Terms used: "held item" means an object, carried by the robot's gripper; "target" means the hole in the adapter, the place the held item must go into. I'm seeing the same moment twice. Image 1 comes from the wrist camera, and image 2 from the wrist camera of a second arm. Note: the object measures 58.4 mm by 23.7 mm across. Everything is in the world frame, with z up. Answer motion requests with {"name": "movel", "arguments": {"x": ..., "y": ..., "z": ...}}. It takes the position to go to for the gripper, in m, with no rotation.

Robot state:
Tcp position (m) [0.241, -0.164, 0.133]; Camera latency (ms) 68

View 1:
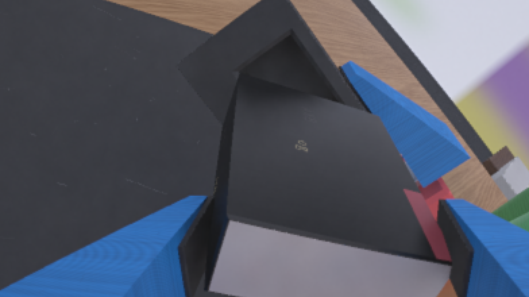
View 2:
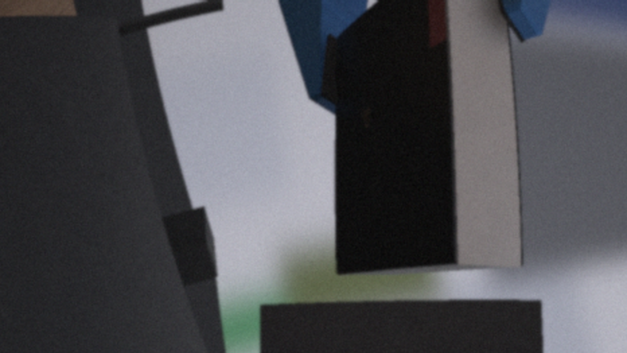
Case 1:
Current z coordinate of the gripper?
0.133
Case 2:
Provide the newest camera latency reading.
68 ms
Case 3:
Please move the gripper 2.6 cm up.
{"name": "movel", "arguments": {"x": 0.241, "y": -0.164, "z": 0.159}}
